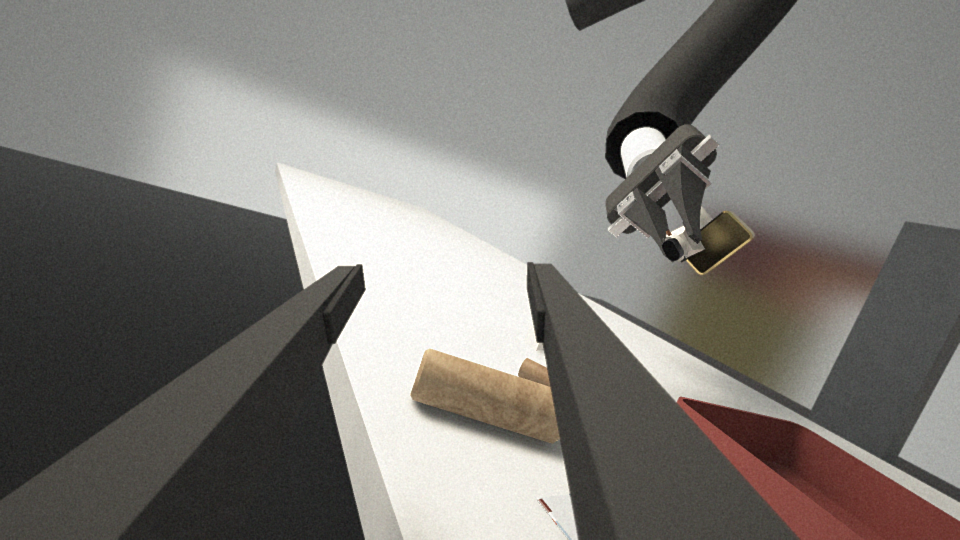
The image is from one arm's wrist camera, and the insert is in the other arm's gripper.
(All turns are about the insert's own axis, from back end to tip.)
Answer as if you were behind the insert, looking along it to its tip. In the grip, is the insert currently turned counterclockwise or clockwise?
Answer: Counterclockwise
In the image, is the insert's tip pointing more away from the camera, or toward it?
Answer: Toward
